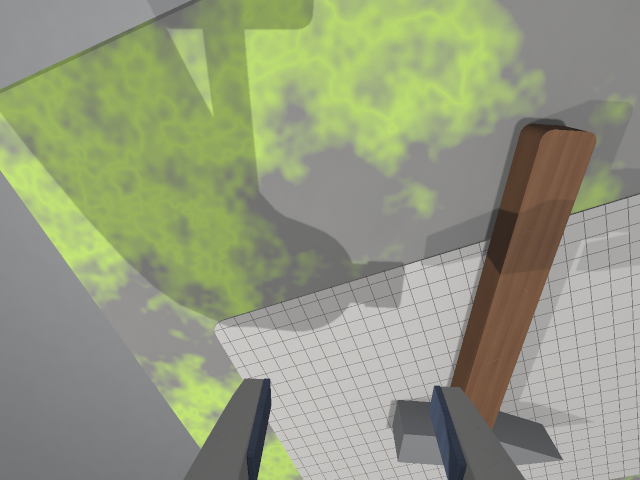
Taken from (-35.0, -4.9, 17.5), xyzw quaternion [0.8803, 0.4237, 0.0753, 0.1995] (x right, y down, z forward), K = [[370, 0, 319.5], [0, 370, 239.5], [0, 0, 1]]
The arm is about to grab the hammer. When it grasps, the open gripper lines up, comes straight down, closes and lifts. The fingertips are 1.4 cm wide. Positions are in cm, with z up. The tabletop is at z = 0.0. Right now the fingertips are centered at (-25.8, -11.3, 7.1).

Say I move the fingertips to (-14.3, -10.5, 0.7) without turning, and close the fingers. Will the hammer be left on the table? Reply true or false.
true

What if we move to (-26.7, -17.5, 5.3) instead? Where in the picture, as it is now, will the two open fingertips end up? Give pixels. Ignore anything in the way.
(166, 410) and (296, 415)

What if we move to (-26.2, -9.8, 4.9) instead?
(297, 330) and (444, 335)

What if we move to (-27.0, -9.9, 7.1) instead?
(277, 354) and (447, 361)

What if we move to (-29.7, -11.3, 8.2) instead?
(183, 347) and (372, 354)

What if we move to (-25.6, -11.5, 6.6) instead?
(272, 386) and (426, 393)

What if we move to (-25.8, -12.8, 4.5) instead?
(256, 361) and (390, 366)

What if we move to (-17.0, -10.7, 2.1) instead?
(395, 407) and (503, 412)
